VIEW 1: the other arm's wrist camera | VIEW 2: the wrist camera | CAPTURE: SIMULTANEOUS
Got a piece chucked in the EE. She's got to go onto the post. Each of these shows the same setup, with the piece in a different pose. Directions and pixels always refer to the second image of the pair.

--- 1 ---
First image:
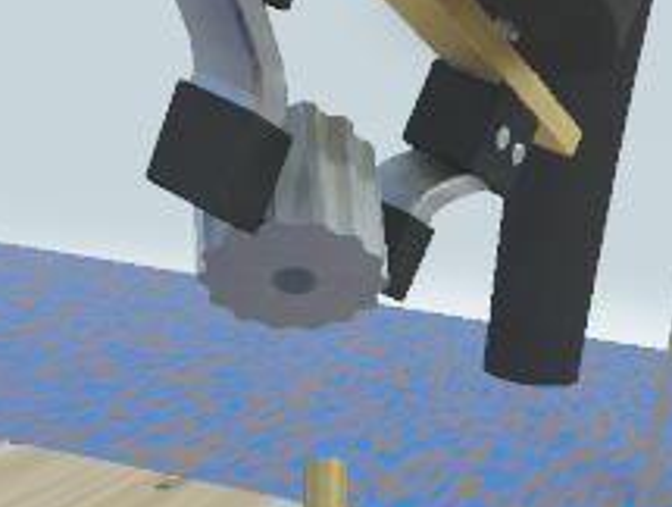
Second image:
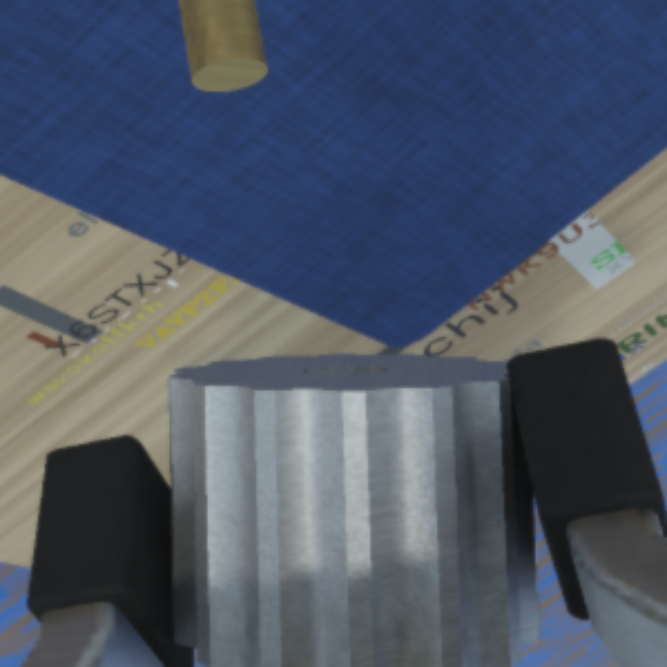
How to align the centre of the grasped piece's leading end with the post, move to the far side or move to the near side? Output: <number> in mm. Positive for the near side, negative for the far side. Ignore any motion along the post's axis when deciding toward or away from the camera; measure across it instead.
1

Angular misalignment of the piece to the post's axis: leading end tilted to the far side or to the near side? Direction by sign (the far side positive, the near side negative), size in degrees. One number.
-15

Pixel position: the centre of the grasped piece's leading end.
(345, 369)

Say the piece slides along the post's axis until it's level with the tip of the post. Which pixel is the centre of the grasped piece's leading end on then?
(287, 68)

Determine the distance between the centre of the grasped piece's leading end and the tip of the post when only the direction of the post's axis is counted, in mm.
32 mm

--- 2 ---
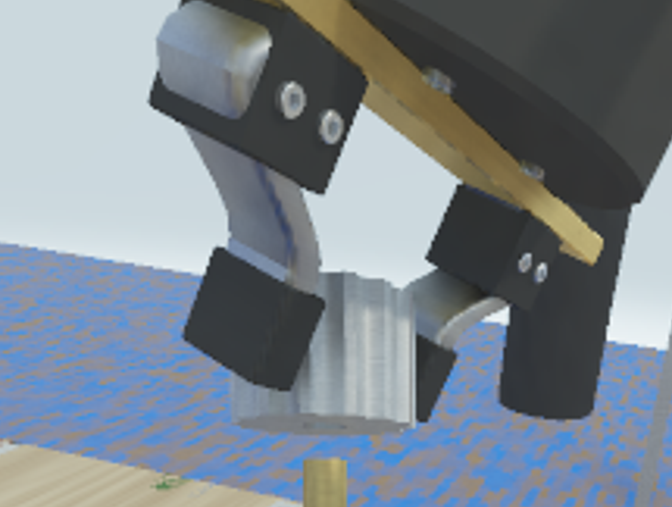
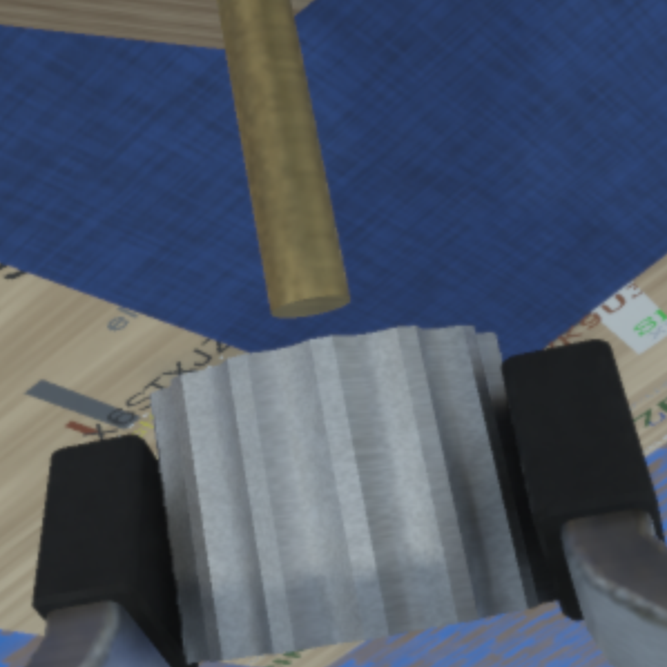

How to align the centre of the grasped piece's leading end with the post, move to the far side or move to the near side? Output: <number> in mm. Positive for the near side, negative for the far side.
0

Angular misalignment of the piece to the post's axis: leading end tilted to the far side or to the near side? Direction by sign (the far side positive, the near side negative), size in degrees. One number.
0

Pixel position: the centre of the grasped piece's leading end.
(322, 370)

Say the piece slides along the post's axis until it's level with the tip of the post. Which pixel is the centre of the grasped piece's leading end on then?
(310, 307)

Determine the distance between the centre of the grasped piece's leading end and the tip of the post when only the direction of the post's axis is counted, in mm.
6 mm

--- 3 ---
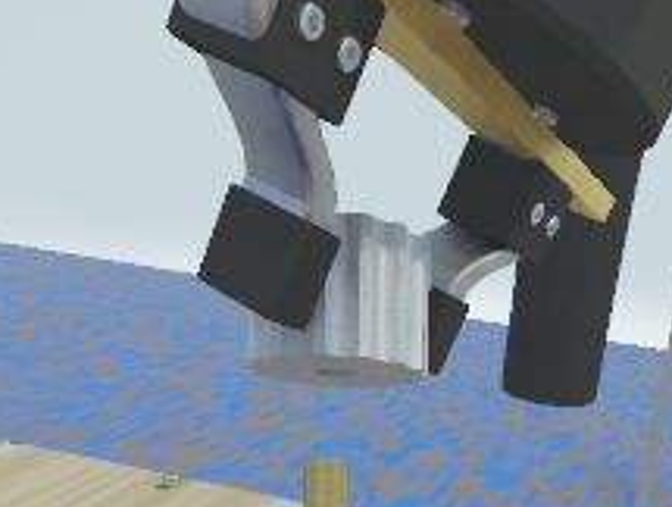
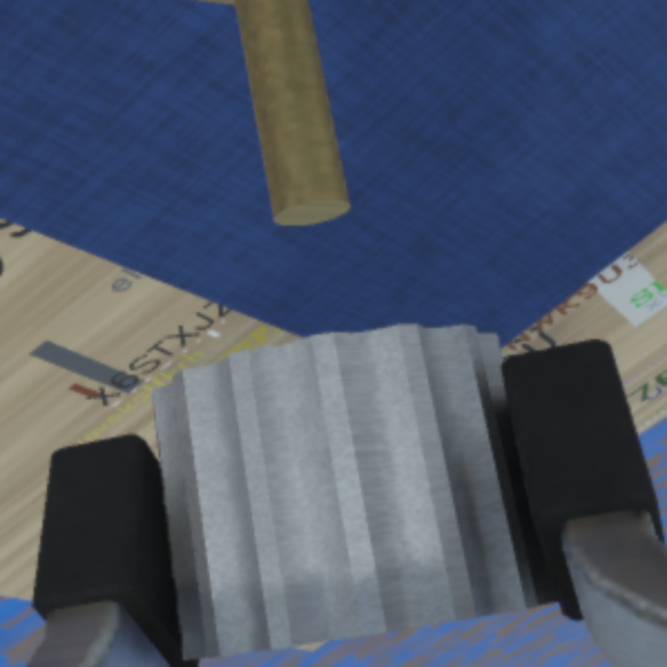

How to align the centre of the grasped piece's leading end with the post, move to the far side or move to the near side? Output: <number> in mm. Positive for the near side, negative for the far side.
-2

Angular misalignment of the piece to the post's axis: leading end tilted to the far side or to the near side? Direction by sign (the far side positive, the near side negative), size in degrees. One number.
1

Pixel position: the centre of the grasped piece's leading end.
(324, 370)

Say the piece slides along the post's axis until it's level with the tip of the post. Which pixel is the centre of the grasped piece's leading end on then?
(294, 212)

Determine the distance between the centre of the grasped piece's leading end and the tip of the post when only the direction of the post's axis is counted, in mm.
16 mm

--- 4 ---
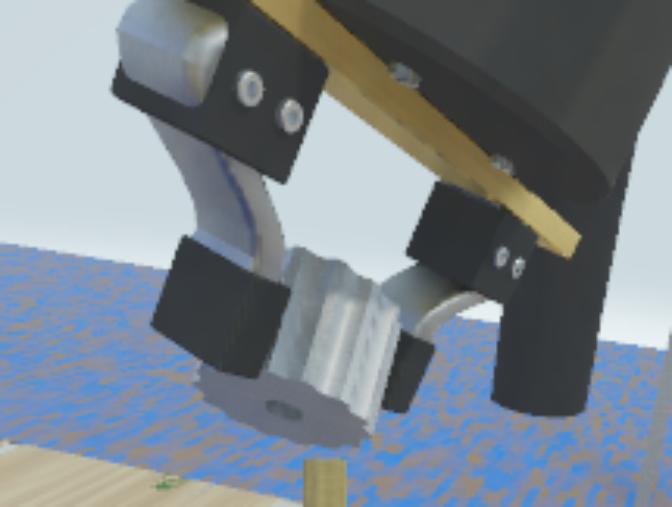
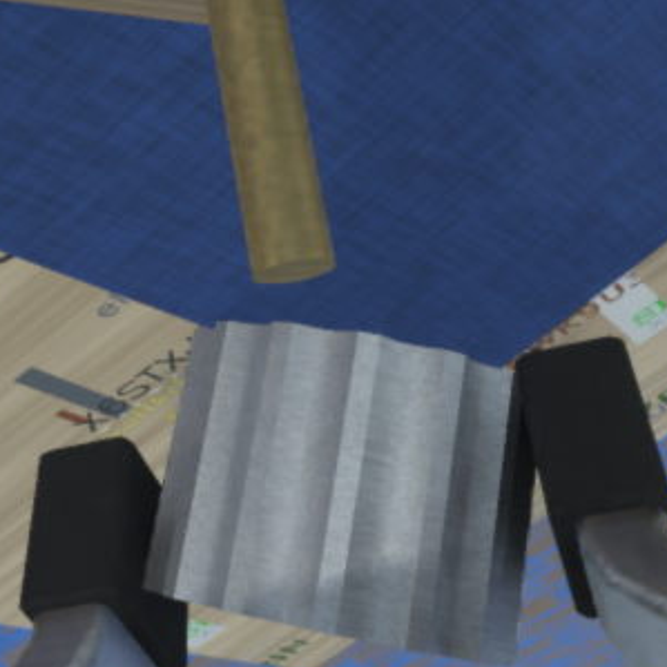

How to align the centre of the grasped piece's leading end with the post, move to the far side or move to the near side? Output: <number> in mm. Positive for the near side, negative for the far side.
6

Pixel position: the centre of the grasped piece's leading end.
(365, 366)

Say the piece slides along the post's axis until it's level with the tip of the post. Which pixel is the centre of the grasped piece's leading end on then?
(347, 276)

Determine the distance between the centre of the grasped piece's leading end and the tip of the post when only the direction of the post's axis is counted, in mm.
9 mm

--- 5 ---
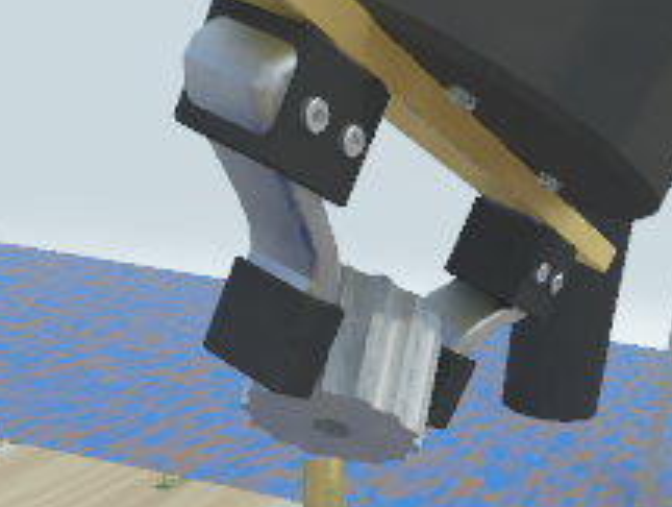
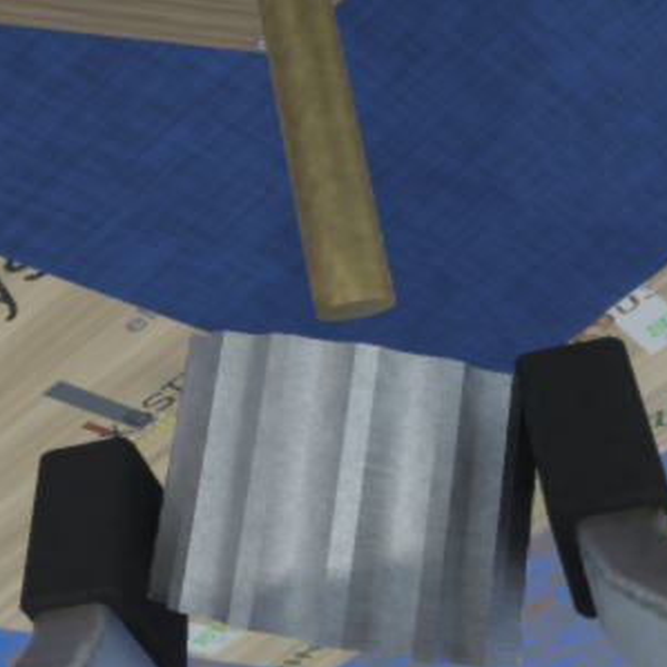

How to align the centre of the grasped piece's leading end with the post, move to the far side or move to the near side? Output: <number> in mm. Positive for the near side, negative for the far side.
-1

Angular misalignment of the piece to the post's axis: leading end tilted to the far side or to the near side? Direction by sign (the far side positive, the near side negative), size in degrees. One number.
-2

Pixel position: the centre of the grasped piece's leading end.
(363, 366)

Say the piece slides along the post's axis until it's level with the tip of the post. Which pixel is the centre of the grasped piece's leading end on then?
(351, 307)

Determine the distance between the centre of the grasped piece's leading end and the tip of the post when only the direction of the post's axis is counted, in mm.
6 mm
